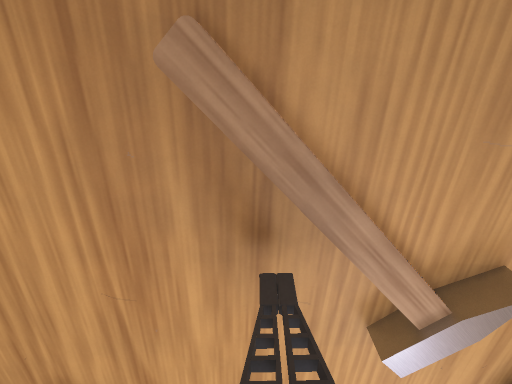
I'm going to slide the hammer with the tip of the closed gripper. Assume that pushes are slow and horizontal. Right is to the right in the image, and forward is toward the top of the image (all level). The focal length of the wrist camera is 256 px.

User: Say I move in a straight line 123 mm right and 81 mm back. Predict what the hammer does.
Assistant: It slides, and turns counterclockwise by about 60° (seen from above).

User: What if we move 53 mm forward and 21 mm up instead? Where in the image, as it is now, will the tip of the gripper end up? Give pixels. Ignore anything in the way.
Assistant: [284, 213]

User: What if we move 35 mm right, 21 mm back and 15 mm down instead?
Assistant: [326, 284]

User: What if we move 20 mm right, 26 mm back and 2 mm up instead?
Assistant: [308, 313]

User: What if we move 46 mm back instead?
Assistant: [273, 333]
